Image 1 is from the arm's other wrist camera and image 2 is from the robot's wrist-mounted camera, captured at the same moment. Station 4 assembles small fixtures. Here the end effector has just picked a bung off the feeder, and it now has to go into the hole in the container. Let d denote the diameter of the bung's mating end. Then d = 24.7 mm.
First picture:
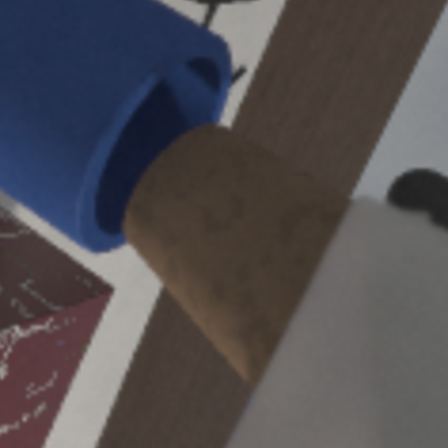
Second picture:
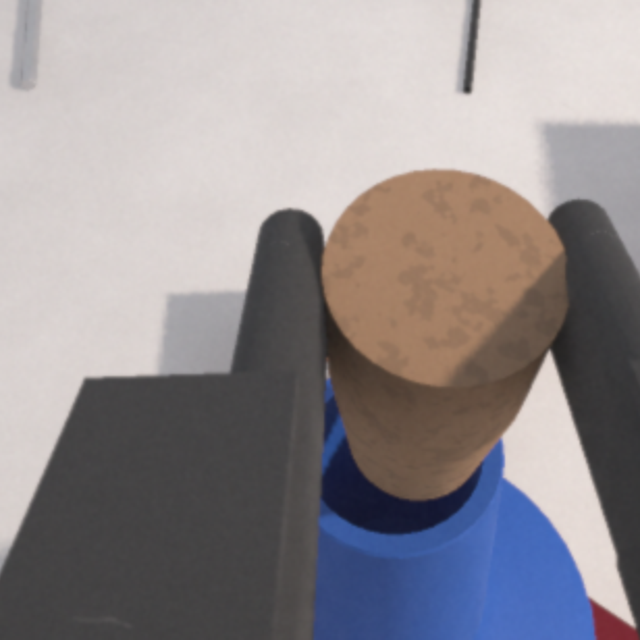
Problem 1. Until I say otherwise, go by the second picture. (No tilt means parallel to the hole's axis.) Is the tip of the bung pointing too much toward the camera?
No
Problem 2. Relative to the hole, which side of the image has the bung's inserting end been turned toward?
Left
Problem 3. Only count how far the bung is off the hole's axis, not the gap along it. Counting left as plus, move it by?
3 mm
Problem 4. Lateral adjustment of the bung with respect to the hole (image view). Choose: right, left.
Left
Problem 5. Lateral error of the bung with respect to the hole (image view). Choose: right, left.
Right
